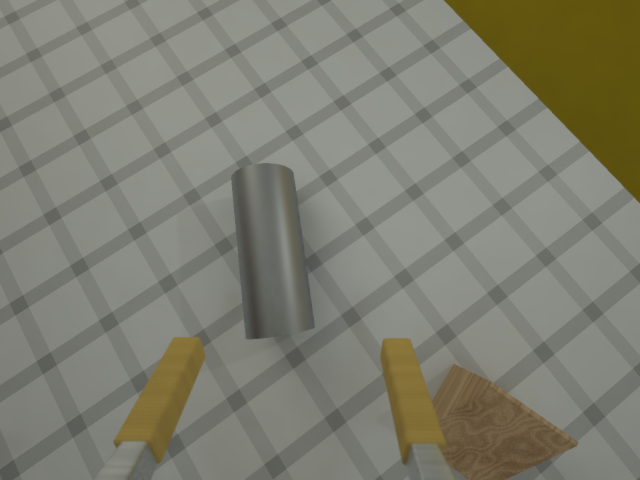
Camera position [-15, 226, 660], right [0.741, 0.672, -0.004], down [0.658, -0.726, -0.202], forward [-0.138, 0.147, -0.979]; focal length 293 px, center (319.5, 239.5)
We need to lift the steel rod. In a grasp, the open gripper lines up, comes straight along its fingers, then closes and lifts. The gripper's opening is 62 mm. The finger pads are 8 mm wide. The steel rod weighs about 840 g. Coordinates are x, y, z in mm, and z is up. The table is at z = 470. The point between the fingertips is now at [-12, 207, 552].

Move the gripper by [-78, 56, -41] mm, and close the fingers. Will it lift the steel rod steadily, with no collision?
No.

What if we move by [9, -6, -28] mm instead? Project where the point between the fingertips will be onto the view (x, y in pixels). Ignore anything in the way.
[305, 363]

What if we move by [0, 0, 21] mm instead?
[285, 359]

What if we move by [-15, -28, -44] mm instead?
[238, 355]

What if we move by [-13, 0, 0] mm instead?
[265, 321]

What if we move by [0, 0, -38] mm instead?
[299, 335]

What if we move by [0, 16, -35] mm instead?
[322, 310]

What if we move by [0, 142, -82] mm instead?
[443, 169]
